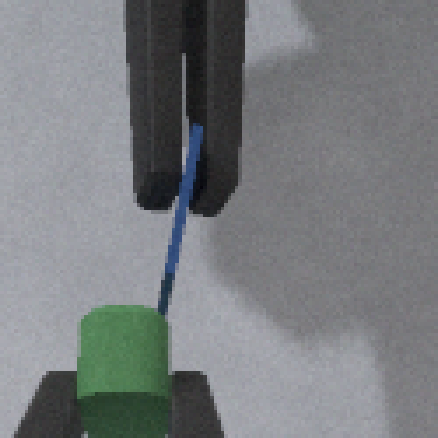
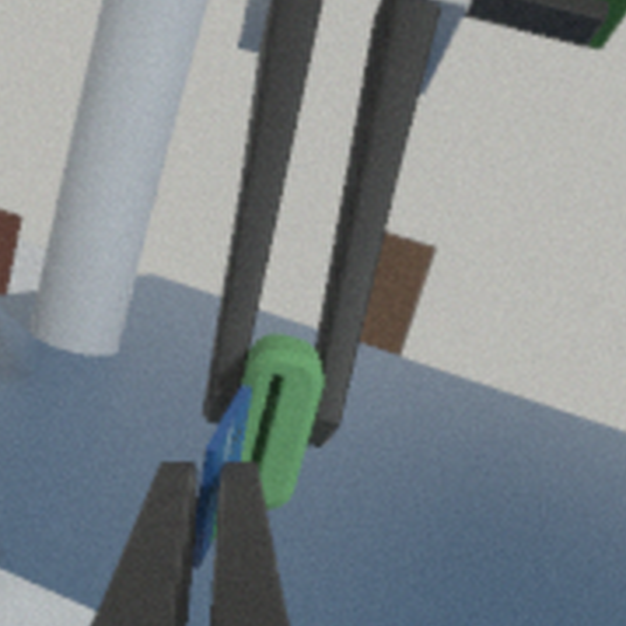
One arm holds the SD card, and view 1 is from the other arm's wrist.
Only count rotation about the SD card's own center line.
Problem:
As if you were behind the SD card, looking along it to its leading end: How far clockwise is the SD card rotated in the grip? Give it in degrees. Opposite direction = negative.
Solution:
8
